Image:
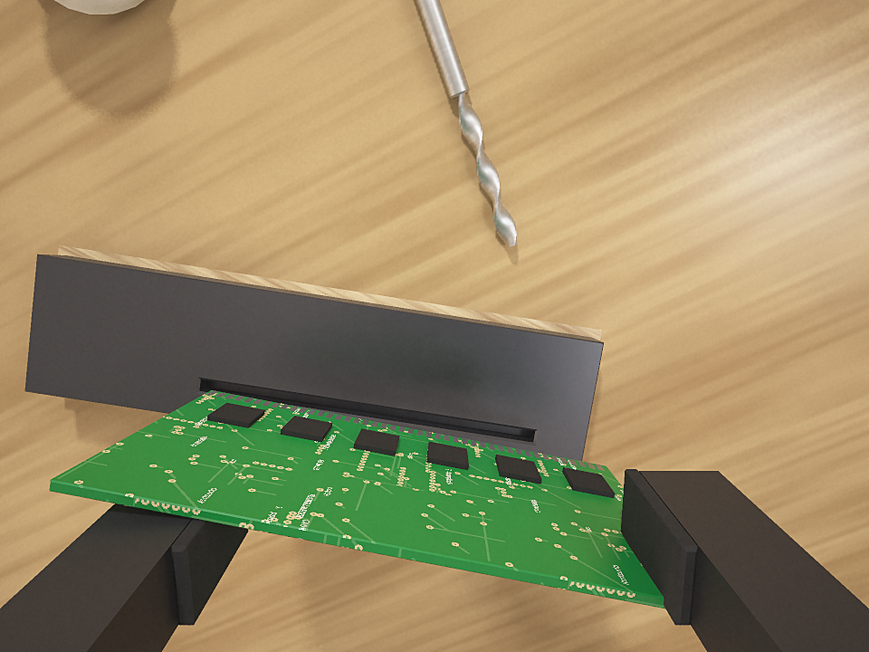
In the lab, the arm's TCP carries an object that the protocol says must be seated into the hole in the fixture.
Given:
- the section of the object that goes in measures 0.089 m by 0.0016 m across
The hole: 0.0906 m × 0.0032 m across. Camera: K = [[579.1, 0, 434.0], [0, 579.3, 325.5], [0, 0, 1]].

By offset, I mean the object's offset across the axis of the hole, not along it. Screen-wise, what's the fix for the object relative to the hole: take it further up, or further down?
Take it further down on the screen.
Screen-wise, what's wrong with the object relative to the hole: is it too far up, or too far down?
It's too far up on the screen.
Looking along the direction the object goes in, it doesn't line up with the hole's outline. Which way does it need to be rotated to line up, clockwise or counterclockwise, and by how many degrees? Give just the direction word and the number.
counterclockwise 2
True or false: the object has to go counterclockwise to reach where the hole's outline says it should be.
True.
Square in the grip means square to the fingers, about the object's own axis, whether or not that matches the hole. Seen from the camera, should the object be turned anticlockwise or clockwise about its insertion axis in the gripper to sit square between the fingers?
Anticlockwise
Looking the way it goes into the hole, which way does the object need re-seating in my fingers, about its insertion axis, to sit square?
Counterclockwise
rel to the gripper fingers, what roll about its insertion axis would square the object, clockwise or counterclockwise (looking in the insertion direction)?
counterclockwise
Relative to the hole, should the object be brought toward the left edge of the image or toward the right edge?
It should be brought toward the left edge.
